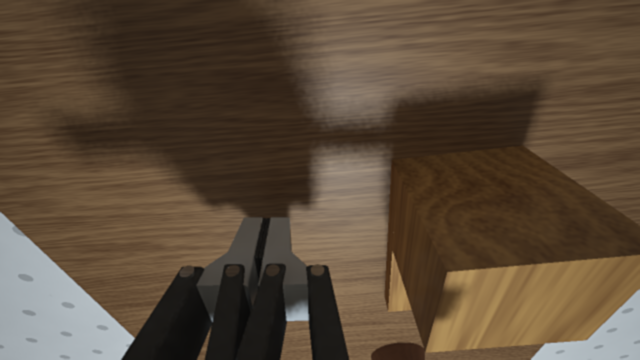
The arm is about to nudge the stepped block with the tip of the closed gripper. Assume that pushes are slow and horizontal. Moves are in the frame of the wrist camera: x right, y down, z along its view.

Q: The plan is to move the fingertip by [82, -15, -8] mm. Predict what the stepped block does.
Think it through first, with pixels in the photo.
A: The push goes from [269, 236] to [455, 206].
In the photo, it goes mostly right.
The center of mass is at [467, 248]. Projected to the push's height, it's at [457, 233].
The push's line passes above the center of mass.
Pushing right, above the center of mass, turns it clockwise.
Answer: It slides, and turns clockwise by about 20° (seen from above).

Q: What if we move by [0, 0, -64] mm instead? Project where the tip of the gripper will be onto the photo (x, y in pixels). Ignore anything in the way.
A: [212, 302]

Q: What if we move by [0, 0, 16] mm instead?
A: [275, 229]
